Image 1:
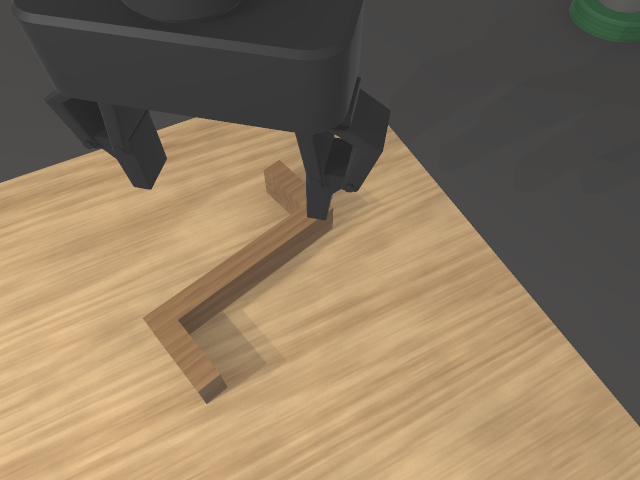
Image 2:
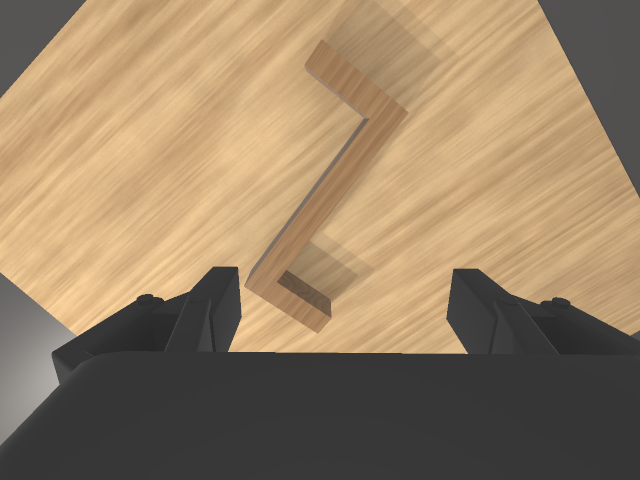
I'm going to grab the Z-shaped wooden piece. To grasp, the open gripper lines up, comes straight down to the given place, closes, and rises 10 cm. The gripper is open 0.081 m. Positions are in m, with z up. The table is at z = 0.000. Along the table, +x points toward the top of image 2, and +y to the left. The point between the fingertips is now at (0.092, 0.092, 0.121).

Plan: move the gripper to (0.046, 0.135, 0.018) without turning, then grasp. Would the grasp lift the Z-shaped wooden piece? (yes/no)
yes

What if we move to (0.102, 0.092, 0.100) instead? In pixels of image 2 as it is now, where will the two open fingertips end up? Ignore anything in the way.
(249, 249) and (436, 251)

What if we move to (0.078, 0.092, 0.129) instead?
(238, 335) and (452, 337)

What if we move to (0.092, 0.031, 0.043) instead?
(371, 231) and (508, 232)

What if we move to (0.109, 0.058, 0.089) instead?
(327, 227) and (505, 229)

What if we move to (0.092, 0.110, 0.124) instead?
(192, 297) and (406, 299)

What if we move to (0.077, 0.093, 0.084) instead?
(255, 284) and (418, 286)

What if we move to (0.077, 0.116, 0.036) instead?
(232, 250) and (362, 251)

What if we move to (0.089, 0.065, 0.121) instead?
(311, 299) and (519, 301)
